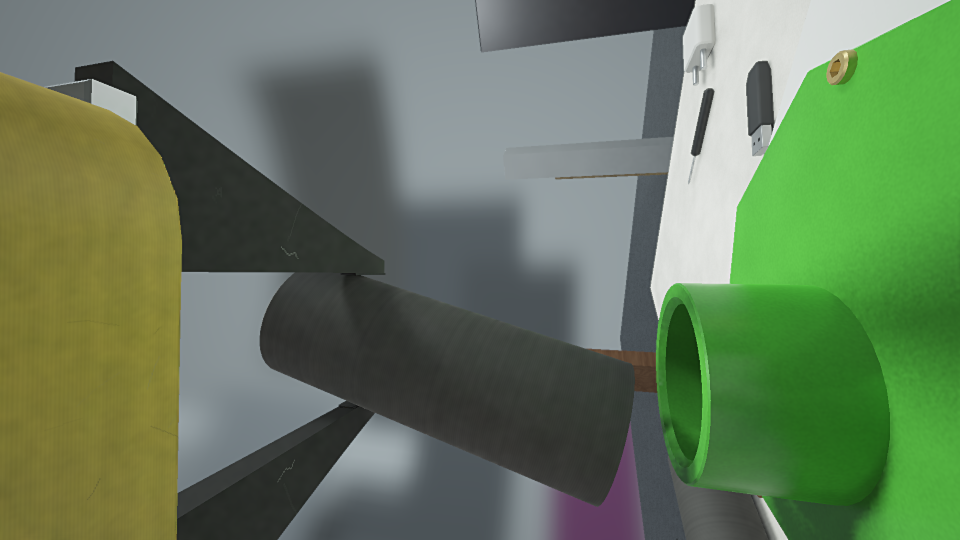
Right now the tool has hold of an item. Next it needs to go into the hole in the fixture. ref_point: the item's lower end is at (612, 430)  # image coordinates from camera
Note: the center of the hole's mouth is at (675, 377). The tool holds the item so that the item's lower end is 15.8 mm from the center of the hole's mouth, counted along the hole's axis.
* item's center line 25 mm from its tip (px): (525, 398)
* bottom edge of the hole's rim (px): (681, 458)
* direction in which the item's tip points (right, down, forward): [0.93, 0.28, -0.24]
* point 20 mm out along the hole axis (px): (597, 371)
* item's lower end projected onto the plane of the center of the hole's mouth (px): (674, 437)
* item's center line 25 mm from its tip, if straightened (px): (522, 421)
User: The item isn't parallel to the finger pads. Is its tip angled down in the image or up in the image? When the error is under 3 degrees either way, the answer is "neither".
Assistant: down
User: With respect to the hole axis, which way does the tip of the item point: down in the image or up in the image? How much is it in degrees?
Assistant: 15 degrees down
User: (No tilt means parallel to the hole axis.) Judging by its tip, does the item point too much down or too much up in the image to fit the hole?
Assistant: down
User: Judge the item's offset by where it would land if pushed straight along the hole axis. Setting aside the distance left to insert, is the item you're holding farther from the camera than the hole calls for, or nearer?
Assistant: Farther
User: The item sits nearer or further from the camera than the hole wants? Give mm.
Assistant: Further, 6 mm.
